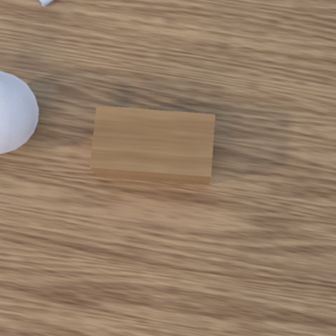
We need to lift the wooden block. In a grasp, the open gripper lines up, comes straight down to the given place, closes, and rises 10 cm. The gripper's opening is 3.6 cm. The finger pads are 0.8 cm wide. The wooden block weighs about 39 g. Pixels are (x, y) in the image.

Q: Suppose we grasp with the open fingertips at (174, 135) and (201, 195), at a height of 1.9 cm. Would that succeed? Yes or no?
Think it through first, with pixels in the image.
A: Way in: a finger hits the wooden block at (180, 127).
Answer: No
